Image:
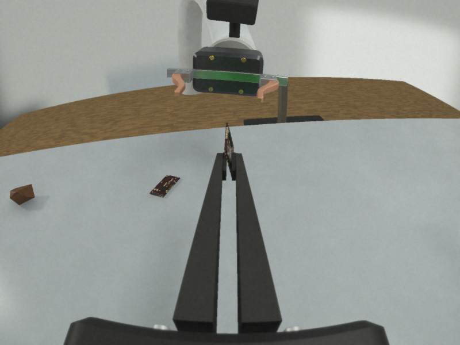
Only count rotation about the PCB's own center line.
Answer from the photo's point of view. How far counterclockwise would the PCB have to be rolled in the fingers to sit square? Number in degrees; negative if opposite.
-13
